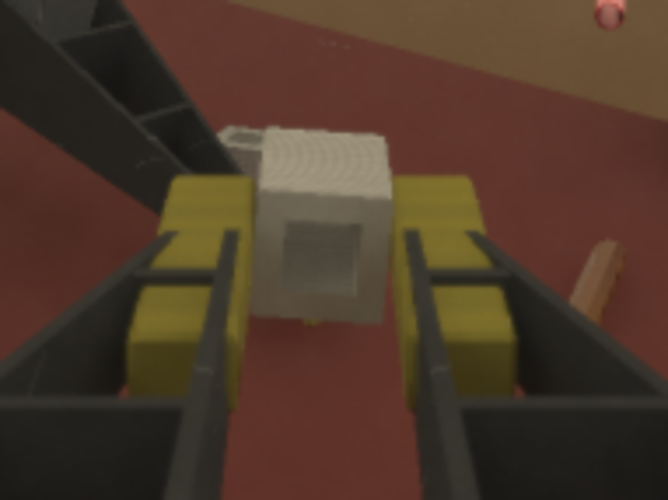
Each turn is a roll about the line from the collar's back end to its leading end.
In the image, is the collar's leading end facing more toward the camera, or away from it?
away
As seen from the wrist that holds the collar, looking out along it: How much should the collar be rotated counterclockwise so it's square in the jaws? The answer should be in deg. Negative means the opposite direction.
4
